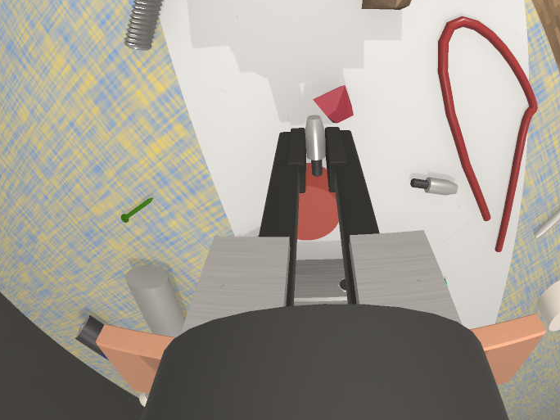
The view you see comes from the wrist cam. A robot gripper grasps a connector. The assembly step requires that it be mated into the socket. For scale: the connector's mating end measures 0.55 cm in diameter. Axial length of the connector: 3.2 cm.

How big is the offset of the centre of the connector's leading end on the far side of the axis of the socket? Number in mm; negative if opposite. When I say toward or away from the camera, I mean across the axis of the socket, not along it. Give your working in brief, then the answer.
Tip at (317, 174), socket at (348, 284)
Gap along the axis ≈ 76.1 mm
Pushed straight in, it lands at (319, 277)
Its miss has a component of 6.6 px further from the camera
Scale that way ≈ 1.14 px/mm
Offset = 6.6 / 1.14 = 5.8 mm
Answer: 5.8
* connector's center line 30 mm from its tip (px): (314, 120)
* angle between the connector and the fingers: 90°
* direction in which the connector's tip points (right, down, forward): [0.08, 0.93, 0.37]
